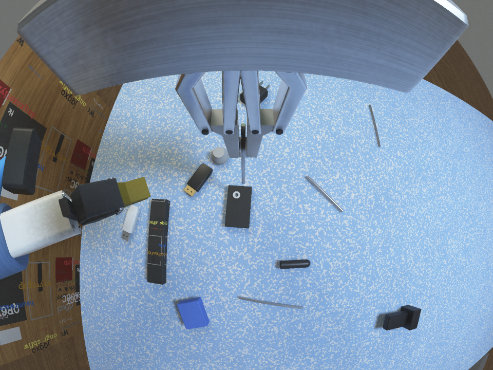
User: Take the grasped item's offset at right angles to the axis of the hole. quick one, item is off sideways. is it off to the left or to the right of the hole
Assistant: to the right

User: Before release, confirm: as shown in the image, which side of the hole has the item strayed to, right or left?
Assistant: Right

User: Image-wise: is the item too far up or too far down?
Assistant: Too far up

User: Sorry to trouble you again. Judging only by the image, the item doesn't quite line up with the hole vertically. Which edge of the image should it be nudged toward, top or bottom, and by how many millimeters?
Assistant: Bottom, 6.7 mm

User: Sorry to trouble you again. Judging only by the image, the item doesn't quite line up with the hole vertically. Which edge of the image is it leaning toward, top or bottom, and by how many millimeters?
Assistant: Top, 6.7 mm

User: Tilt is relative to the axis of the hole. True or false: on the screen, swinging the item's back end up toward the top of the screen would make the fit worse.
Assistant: True
